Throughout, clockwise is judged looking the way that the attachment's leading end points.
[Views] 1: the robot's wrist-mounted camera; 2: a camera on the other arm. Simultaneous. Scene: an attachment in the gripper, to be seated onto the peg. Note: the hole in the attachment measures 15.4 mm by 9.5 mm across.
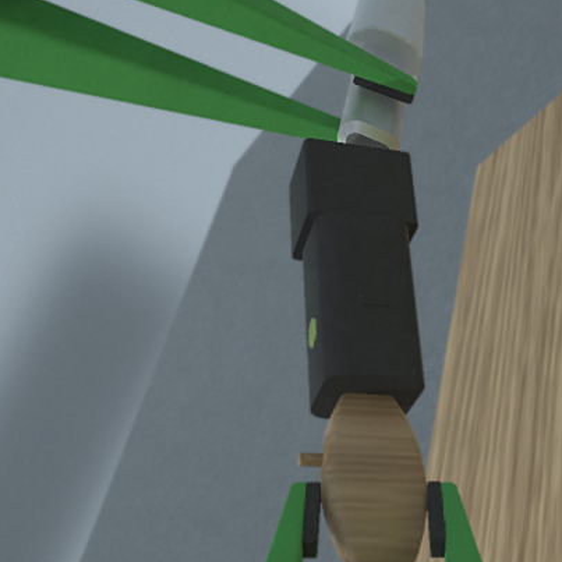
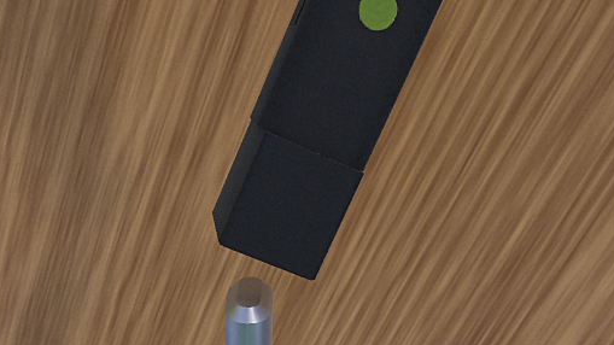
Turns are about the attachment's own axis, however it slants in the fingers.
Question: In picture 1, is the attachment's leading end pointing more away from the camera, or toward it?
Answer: Away
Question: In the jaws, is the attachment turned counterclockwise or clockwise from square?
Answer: Clockwise
